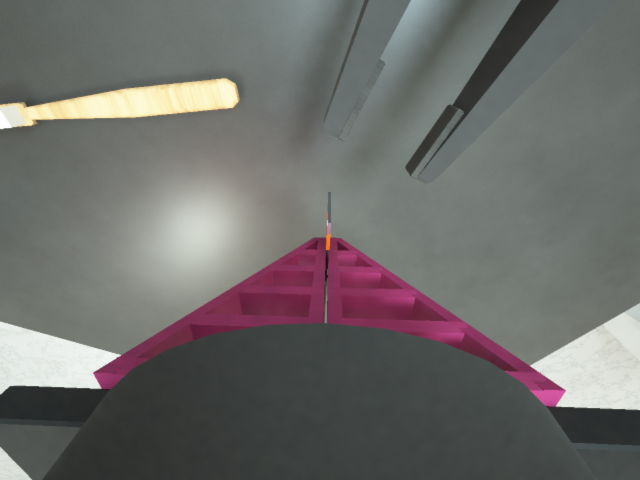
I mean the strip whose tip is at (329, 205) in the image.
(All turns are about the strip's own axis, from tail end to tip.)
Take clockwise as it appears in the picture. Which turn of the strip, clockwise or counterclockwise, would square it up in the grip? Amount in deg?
0°
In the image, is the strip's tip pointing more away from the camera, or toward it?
toward
